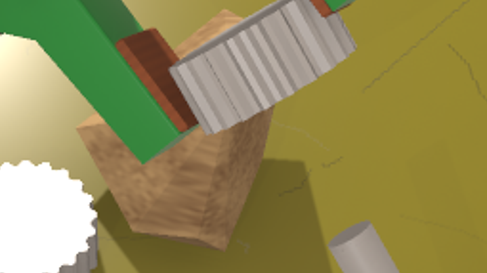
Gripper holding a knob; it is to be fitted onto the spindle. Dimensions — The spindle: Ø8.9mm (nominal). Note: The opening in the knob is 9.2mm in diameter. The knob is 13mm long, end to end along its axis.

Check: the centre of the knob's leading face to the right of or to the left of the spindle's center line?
Right

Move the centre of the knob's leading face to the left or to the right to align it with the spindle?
Left

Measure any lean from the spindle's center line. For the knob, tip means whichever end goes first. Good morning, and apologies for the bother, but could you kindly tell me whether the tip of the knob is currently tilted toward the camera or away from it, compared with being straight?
Toward

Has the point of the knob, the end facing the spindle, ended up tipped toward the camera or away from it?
Toward the camera

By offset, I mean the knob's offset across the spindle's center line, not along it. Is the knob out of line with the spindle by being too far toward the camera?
No

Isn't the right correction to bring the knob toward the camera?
Yes

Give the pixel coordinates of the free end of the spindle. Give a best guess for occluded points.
(349, 233)

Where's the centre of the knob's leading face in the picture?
(280, 90)

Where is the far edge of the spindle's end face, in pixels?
(346, 229)

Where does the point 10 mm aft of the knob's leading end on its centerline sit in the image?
(253, 41)

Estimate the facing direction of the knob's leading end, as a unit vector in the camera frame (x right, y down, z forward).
[0.50, 0.83, 0.25]

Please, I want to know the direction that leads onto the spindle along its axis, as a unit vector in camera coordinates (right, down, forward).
[0.51, 0.81, 0.29]

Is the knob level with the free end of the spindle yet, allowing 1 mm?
No

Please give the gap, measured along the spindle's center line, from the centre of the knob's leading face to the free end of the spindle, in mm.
28.1 mm

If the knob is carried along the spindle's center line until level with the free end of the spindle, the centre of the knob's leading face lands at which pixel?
(355, 220)
